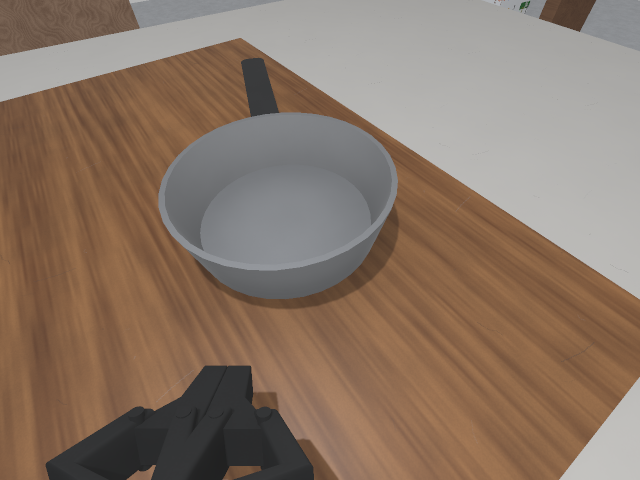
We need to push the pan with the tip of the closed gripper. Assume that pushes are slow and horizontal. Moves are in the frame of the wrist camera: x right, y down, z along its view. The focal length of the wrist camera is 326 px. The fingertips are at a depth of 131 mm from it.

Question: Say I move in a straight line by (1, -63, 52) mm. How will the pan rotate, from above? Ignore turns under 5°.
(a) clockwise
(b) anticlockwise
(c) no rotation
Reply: c

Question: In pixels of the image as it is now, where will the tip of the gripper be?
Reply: (256, 228)

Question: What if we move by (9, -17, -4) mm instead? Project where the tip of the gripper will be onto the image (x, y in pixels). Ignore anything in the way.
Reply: (249, 342)

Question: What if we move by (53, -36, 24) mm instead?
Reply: (354, 284)

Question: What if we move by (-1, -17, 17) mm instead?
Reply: (237, 326)

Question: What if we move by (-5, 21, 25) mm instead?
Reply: (232, 402)

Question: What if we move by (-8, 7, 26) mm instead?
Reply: (227, 371)

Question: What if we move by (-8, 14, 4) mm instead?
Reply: (212, 409)
